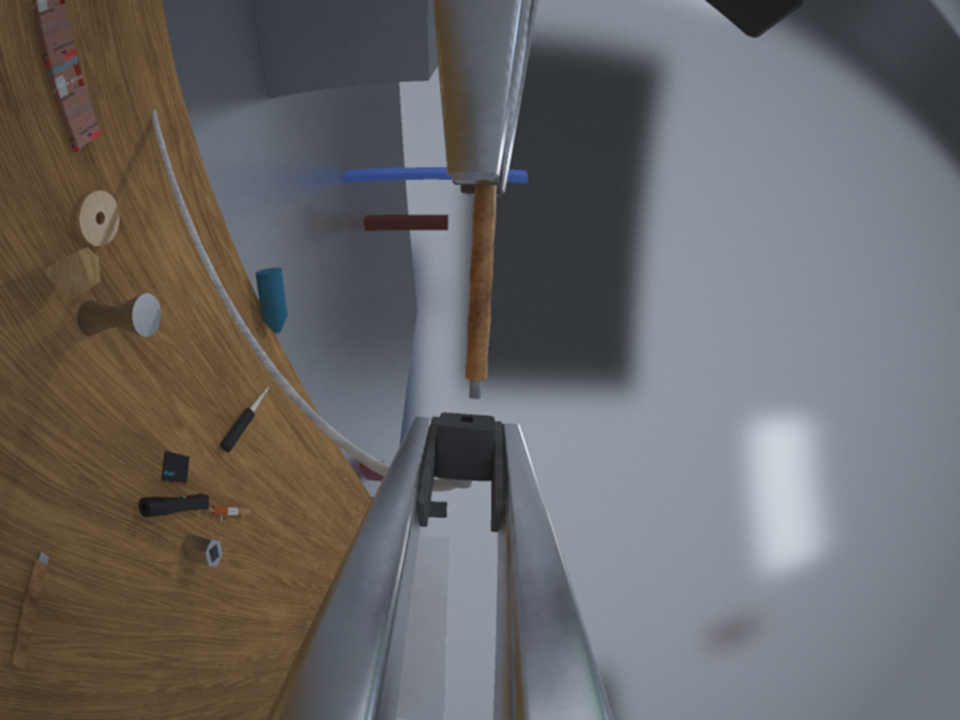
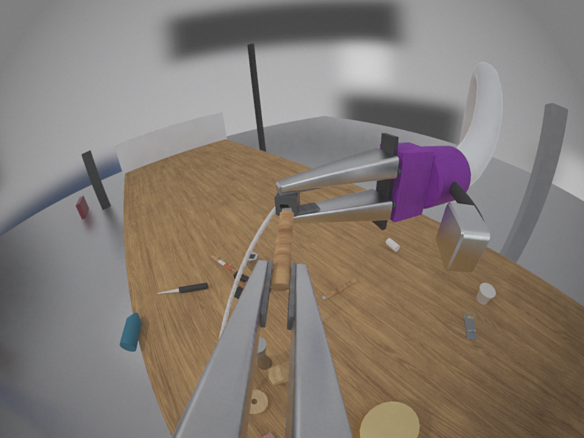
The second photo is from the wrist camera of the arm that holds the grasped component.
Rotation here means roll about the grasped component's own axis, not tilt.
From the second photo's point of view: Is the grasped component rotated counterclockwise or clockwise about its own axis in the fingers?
Counterclockwise
